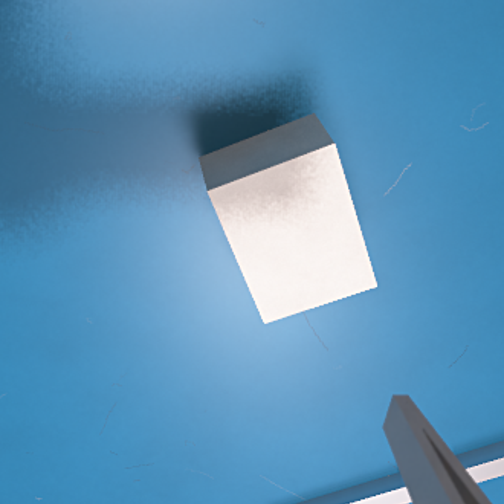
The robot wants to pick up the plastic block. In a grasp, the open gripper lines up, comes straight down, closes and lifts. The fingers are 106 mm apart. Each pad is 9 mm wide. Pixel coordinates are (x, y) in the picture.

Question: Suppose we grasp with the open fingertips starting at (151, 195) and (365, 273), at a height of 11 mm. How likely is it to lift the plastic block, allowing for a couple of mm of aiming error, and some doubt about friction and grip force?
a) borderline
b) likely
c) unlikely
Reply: a
